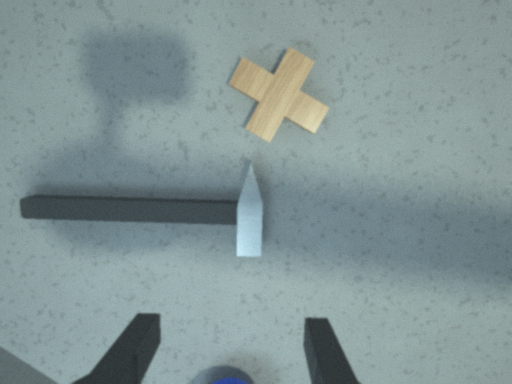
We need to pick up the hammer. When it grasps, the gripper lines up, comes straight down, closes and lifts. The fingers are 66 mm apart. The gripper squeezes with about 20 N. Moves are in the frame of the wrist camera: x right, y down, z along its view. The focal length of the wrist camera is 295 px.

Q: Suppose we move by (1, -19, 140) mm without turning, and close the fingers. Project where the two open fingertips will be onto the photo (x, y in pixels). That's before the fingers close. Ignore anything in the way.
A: (209, 238) and (280, 240)

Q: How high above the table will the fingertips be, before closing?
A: 25 mm

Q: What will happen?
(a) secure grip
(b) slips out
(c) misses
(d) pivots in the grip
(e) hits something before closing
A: c

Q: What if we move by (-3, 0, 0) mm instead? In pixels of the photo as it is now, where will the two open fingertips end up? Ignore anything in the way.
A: (155, 327) and (298, 331)

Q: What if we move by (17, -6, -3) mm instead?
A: (195, 318) and (341, 321)

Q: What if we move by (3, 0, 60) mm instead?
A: (194, 286) and (293, 288)

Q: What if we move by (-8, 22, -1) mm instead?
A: (143, 375) and (287, 379)

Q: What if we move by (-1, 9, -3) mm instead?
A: (156, 349) and (302, 353)

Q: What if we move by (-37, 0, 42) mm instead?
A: (121, 295) and (231, 298)
